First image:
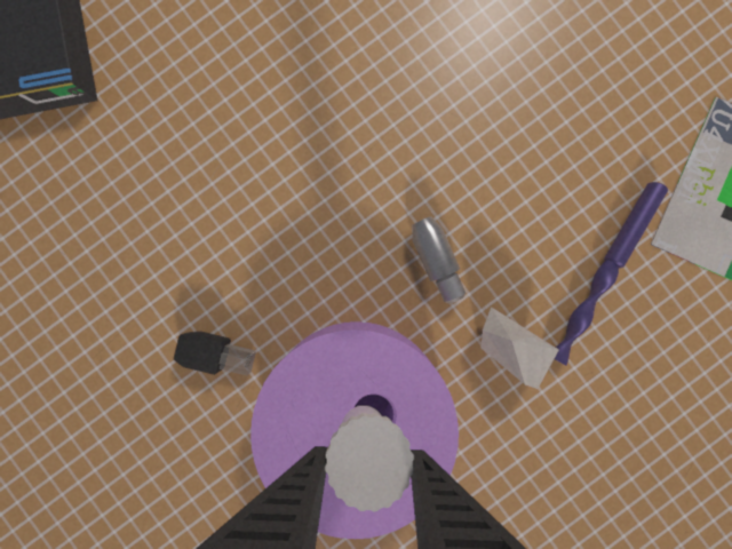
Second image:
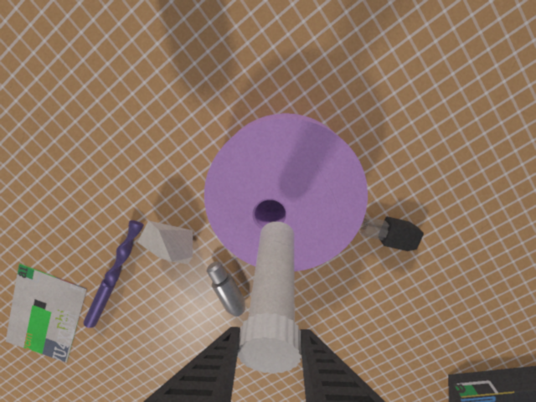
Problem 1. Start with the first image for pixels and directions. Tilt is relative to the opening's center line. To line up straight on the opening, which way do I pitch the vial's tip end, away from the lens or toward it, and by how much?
Toward the lens, 13.1°
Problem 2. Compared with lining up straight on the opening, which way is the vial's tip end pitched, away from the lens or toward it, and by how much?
Away from the lens, 13.1°
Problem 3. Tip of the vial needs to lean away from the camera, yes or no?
No
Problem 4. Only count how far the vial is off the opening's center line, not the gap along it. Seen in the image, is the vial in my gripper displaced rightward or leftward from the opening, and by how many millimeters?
Leftward, 4.5 mm
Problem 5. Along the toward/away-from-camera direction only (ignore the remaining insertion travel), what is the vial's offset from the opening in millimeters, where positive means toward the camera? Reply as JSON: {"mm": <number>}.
{"mm": 1.8}
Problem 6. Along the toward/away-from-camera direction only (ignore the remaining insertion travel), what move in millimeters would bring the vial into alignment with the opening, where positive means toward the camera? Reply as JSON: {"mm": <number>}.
{"mm": -1.8}
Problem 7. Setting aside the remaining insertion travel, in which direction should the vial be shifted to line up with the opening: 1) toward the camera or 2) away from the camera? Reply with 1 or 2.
2
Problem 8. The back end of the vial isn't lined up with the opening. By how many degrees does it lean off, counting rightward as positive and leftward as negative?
+2.0°
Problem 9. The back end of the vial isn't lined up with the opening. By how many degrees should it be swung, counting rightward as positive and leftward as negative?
-2.0°
